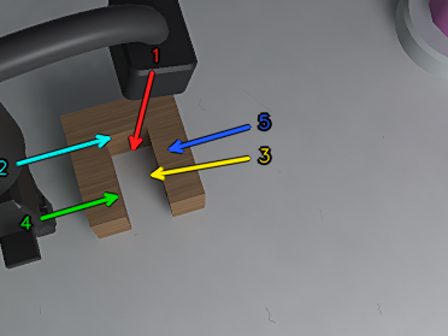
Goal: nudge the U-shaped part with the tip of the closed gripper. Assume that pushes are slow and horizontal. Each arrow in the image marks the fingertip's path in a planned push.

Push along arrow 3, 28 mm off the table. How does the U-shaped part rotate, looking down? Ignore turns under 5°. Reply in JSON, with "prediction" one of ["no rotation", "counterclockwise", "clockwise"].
{"prediction": "clockwise"}
